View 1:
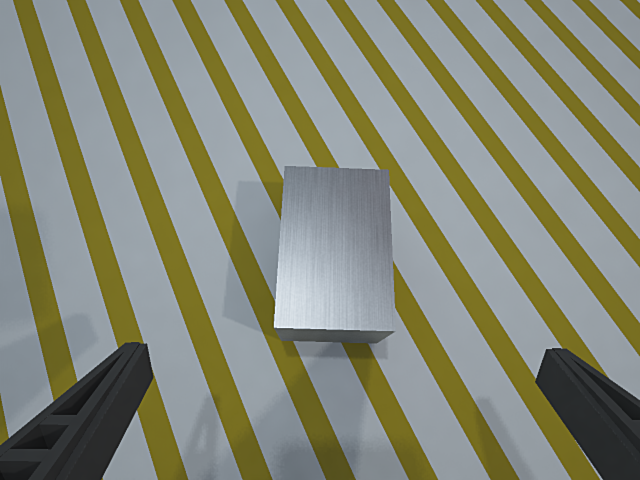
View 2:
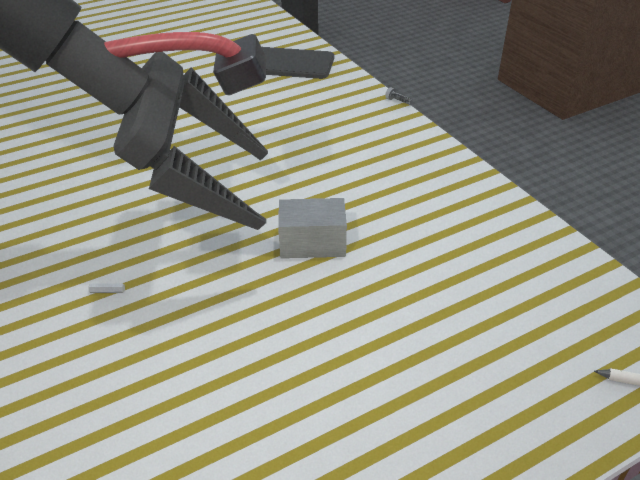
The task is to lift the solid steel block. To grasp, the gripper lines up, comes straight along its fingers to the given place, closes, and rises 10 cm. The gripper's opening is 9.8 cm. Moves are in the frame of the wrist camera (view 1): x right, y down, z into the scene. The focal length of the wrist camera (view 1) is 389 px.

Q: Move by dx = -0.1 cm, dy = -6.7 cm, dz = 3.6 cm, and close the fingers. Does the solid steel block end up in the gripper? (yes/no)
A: no

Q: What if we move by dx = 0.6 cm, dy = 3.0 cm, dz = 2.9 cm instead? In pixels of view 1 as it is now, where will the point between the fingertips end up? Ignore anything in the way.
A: (358, 427)

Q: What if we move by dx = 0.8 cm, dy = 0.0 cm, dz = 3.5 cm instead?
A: (363, 330)

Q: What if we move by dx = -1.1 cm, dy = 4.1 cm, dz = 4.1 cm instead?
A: (309, 440)
